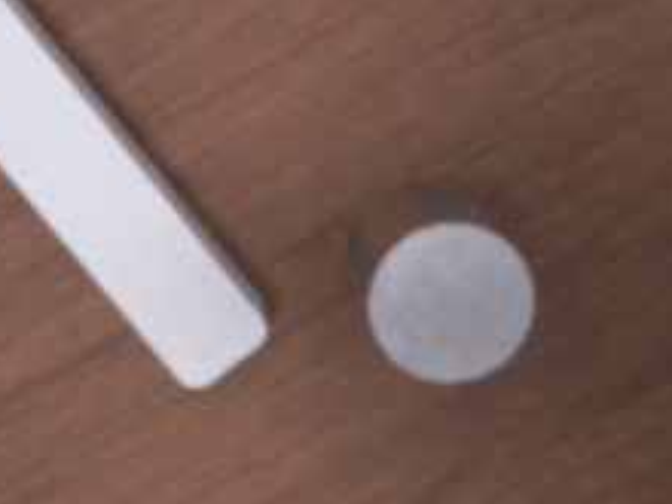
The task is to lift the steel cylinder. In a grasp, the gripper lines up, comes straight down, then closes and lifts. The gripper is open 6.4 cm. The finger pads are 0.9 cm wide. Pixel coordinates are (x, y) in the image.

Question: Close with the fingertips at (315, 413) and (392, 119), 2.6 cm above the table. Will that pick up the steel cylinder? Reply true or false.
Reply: false
